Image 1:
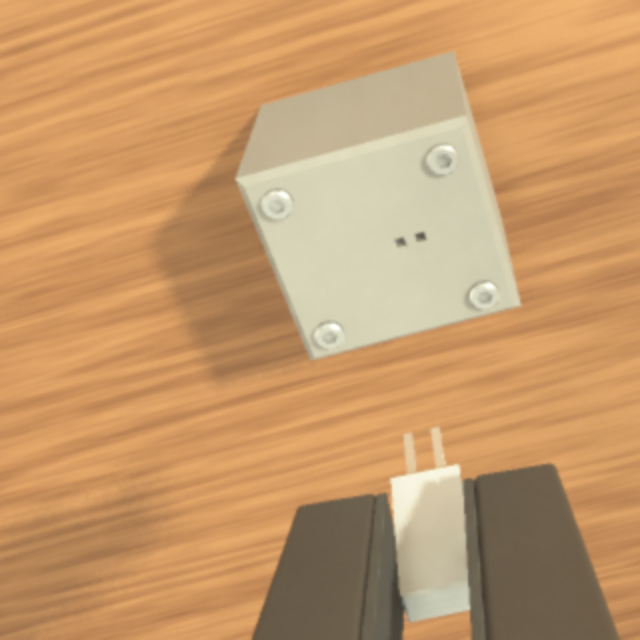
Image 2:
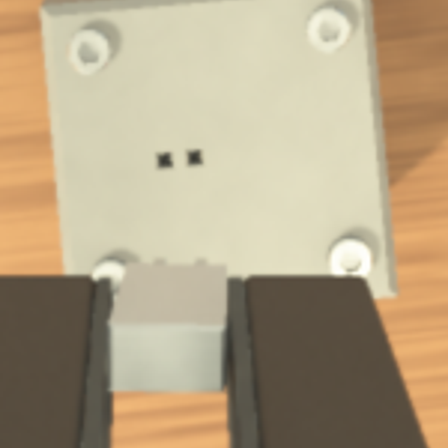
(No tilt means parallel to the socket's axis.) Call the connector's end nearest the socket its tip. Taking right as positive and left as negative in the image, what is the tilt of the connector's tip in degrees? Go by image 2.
3°
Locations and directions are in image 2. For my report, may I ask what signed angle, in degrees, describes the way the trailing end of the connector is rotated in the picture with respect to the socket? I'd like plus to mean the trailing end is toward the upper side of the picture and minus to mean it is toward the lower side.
+4°
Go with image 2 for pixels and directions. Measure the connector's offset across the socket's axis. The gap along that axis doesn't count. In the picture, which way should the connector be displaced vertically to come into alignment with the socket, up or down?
Down
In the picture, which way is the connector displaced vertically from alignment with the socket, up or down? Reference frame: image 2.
Up
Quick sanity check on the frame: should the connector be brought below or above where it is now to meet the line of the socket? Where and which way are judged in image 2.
Below
